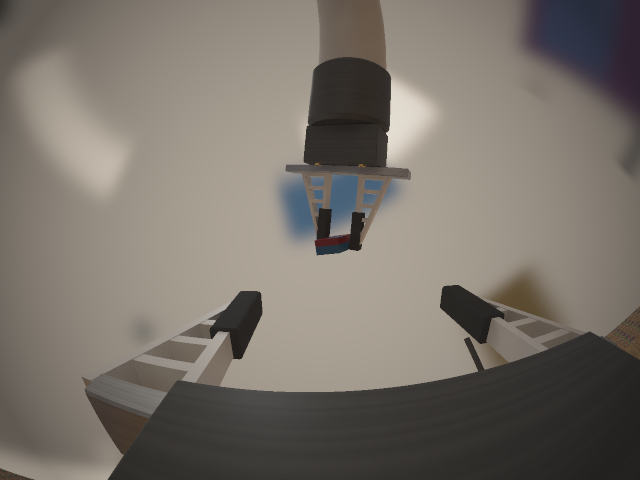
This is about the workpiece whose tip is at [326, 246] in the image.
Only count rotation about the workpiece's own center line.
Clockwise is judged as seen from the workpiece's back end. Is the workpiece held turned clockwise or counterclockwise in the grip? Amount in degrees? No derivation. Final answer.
Clockwise, 14.6°
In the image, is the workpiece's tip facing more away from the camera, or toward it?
Toward
